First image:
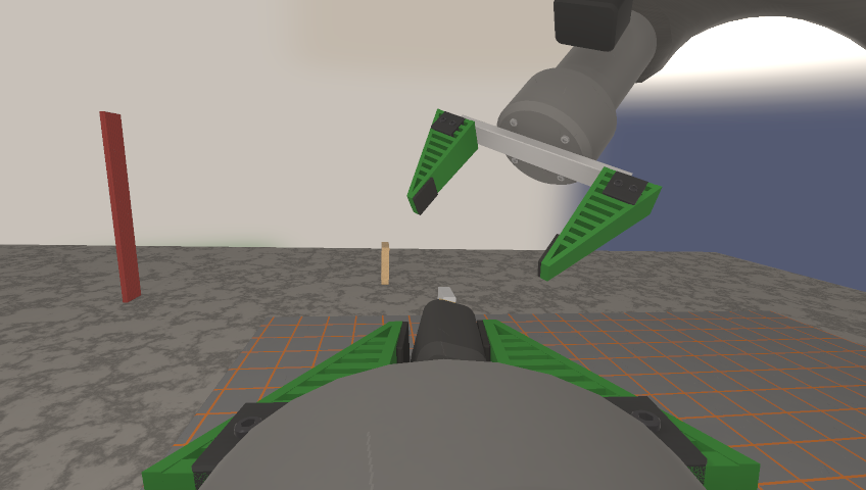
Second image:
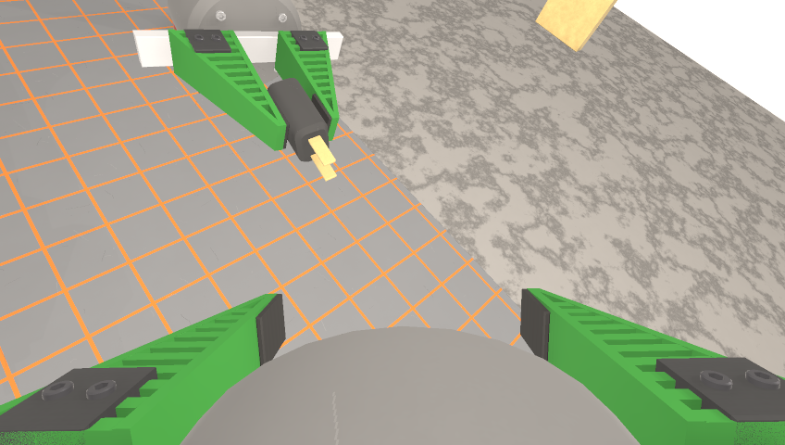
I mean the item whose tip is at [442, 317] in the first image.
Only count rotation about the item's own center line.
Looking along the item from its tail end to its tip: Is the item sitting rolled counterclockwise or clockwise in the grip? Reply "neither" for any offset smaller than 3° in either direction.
Clockwise
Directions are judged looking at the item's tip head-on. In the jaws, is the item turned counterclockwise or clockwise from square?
Counterclockwise
